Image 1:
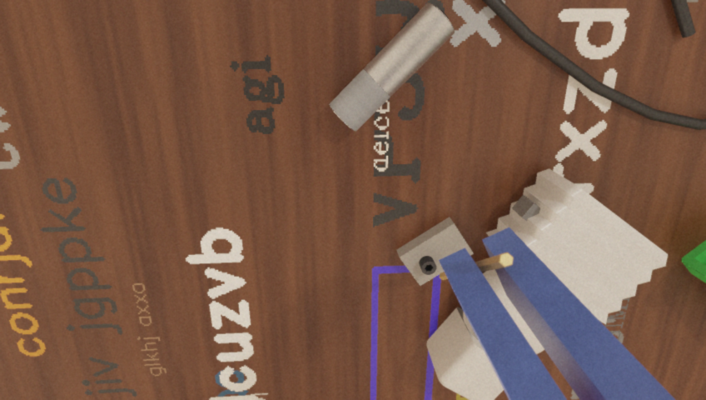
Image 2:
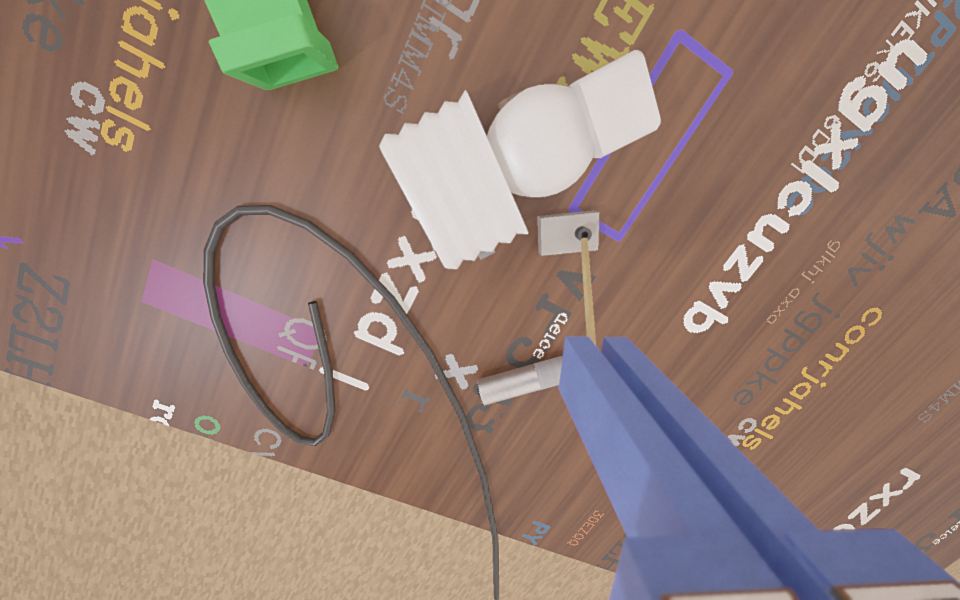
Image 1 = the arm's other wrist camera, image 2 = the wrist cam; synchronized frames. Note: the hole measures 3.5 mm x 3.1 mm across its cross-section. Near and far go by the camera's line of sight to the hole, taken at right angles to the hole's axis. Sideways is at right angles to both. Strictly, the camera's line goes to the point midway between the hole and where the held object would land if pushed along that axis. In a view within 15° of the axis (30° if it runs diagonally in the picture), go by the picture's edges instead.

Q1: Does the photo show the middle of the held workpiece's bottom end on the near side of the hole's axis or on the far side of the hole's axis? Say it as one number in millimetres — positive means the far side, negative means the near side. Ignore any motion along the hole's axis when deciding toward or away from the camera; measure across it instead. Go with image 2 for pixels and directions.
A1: -3.2
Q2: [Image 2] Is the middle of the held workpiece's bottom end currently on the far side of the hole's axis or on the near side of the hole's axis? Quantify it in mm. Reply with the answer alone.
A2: 3.2 mm to the near side
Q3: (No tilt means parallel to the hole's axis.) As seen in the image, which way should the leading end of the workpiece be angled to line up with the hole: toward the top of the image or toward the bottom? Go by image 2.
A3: bottom
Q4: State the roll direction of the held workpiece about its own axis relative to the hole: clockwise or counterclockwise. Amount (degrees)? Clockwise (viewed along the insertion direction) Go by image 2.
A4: Can't tell exactly from this view: probably between 7° clockwise and 24° counterclockwise. I'd look again from closer, or from another side.
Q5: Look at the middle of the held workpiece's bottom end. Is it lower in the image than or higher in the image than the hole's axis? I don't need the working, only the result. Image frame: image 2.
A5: lower
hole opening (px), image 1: (429, 268)
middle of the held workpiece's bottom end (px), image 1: (443, 276)
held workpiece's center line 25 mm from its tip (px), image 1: (454, 273)
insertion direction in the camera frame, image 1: [-0.07, -0.35, 0.93]
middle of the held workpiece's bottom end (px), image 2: (584, 240)
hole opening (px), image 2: (584, 235)
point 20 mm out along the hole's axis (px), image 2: (601, 244)
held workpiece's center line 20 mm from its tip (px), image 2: (586, 275)
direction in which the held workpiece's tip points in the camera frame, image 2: [0.12, -0.79, 0.59]
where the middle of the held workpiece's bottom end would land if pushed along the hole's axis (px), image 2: (576, 235)
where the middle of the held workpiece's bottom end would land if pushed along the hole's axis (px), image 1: (436, 263)
